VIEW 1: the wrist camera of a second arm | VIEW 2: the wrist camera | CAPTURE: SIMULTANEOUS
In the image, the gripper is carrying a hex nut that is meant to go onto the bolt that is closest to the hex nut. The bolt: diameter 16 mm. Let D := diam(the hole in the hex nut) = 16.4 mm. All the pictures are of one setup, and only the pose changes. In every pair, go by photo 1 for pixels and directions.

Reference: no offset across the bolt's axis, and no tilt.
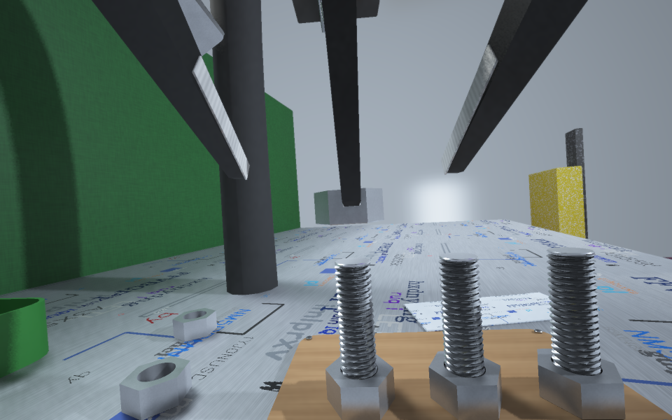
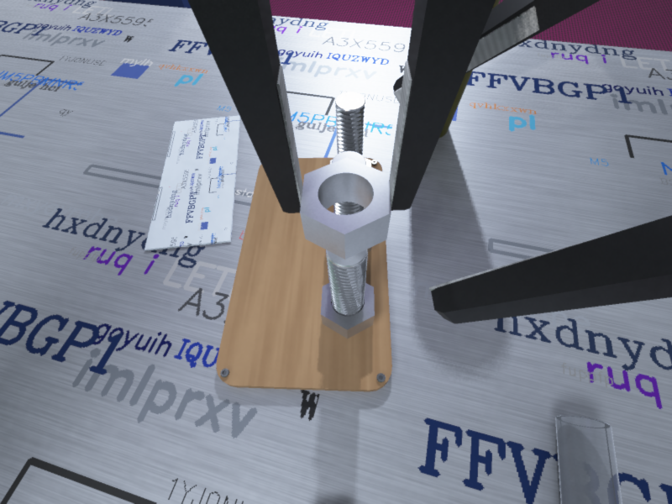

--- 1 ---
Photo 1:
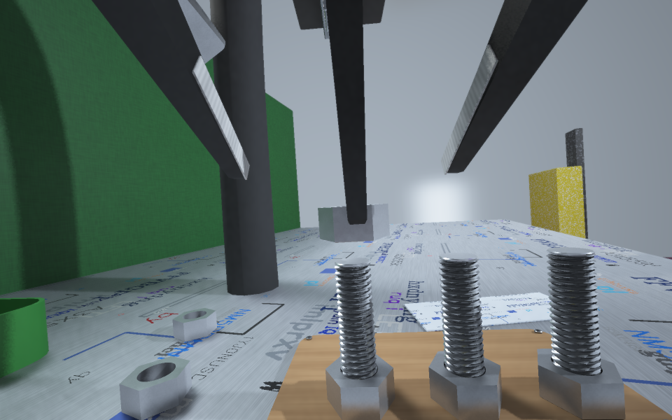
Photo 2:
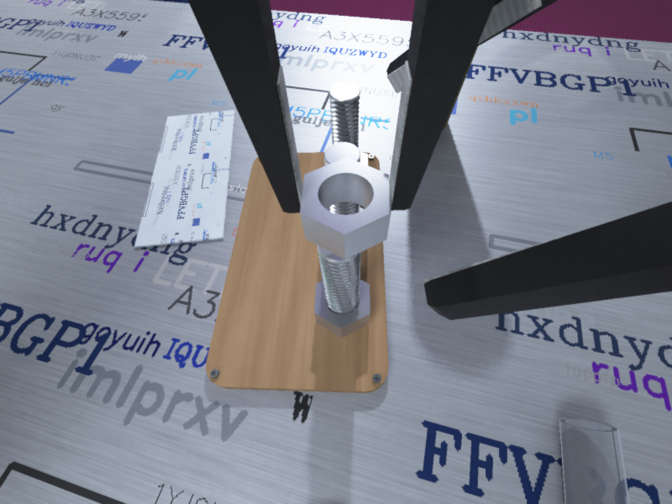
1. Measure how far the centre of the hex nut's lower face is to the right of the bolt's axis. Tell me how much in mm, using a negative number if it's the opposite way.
1.7
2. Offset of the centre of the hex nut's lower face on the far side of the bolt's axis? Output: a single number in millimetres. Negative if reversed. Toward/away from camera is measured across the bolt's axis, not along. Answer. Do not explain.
-2.7
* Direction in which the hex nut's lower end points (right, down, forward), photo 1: [0.06, 1.00, 0.02]
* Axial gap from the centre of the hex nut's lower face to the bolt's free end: 10.2 mm

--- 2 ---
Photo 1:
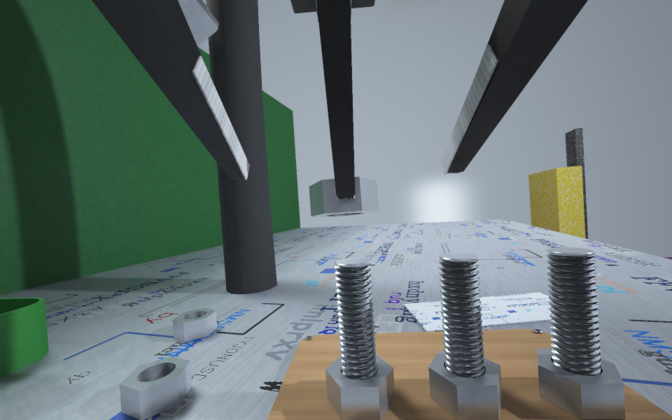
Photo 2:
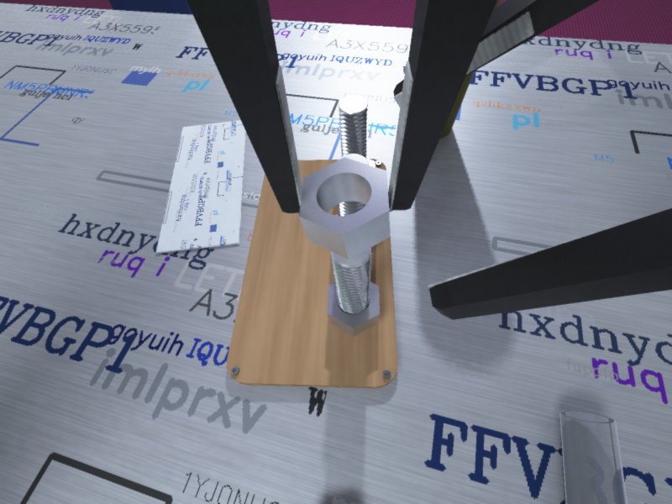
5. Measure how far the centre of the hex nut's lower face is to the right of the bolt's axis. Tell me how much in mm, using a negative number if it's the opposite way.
-1.9
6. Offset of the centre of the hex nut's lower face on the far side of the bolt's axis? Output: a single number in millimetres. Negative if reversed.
0.0
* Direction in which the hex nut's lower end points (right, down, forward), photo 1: [0.07, 0.99, -0.08]
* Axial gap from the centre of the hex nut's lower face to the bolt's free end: 20.2 mm

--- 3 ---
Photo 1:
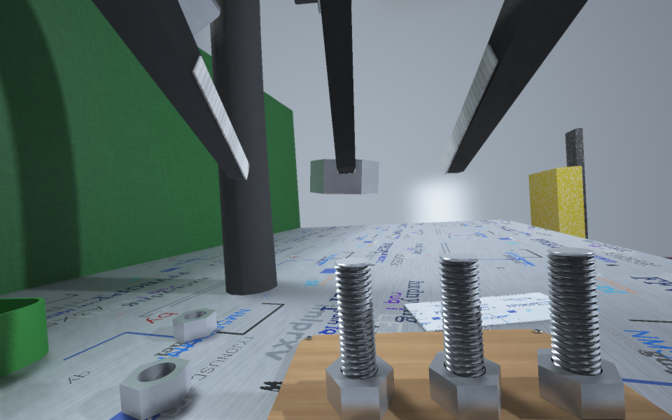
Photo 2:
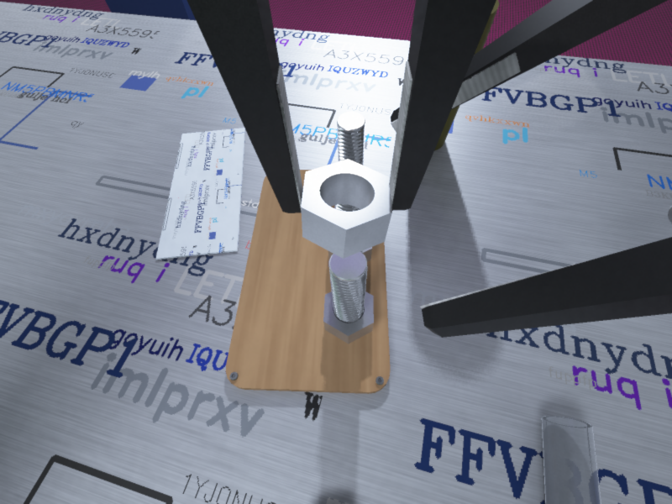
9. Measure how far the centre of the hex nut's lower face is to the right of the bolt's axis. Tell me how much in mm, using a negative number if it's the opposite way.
-1.7
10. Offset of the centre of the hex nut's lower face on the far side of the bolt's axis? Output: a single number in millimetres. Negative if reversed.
1.1
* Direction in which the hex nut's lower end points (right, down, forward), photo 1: [-0.02, 0.99, 0.10]
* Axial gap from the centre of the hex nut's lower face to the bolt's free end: 29.5 mm

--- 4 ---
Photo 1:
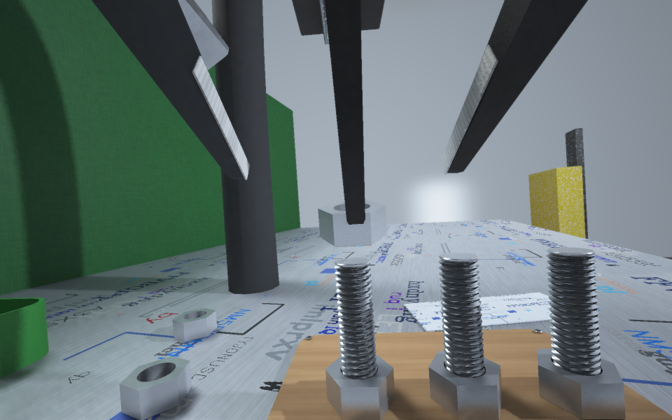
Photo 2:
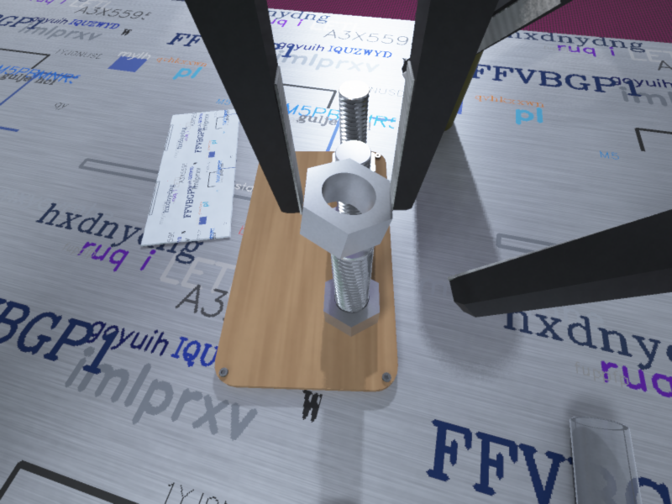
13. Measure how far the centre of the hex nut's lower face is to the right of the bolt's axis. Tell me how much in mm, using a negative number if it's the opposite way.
1.1
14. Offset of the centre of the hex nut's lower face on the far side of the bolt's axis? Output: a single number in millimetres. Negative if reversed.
3.6
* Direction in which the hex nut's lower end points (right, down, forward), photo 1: [0.06, 0.97, 0.22]
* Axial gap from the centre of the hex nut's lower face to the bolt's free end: 10.0 mm
